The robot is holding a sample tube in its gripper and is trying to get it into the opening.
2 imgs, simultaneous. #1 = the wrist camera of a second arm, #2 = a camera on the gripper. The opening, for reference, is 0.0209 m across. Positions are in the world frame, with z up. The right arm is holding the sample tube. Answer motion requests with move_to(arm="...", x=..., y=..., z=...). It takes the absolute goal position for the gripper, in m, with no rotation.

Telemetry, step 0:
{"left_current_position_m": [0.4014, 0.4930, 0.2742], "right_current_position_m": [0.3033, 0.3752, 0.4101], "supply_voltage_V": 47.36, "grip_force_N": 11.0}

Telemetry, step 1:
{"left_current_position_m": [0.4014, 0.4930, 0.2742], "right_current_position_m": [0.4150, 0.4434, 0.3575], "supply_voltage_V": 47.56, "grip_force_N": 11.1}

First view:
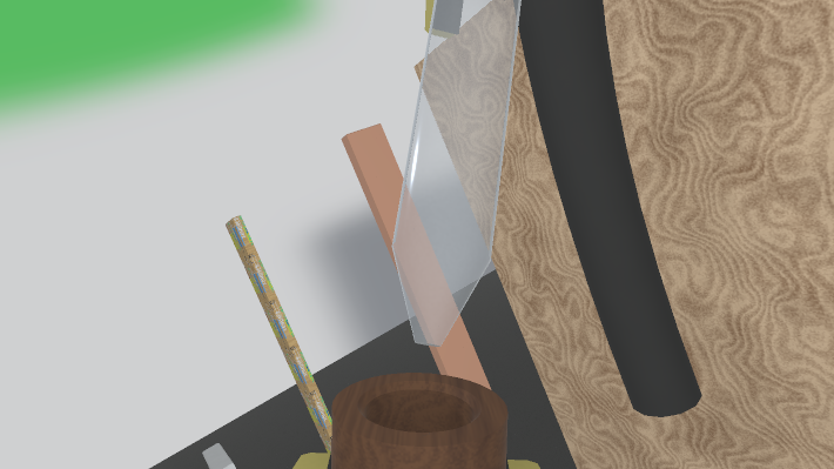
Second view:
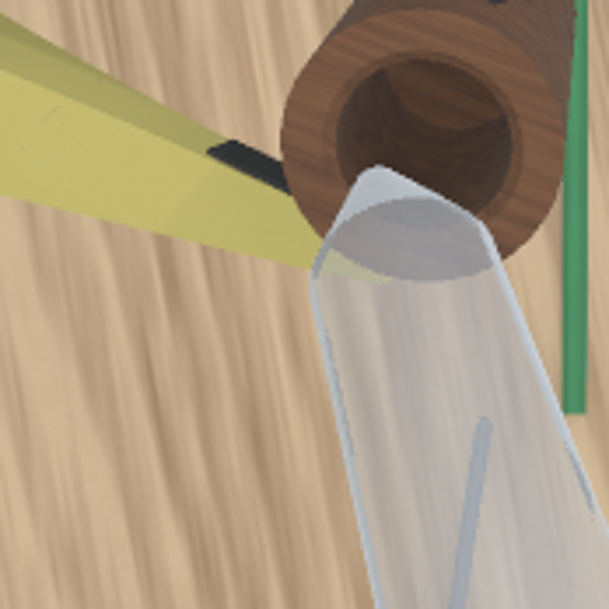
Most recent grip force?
11.1 N
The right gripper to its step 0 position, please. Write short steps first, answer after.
Now at [0.4150, 0.4434, 0.3575]
Move by [-0.1117, -0.0682, 0.0526]
x: 0.4150 - 0.1117 = 0.3033
y: 0.4434 - 0.0682 = 0.3752
z: 0.3575 + 0.0526 = 0.4101
Answer: move_to(arm="right", x=0.3033, y=0.3752, z=0.4101)
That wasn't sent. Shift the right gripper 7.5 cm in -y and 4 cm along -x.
move_to(arm="right", x=0.3750, y=0.3684, z=0.3575)
